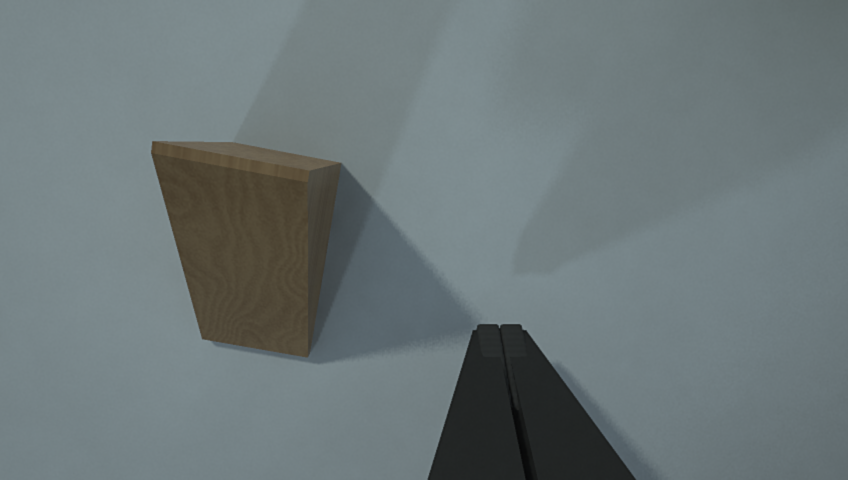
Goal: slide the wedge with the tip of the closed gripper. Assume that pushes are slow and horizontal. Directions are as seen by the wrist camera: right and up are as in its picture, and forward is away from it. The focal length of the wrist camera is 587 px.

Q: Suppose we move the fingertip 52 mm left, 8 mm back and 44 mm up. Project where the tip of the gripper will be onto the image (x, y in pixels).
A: [260, 137]

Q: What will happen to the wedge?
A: It slides, and turns counterclockwise by about 45° (seen from above).
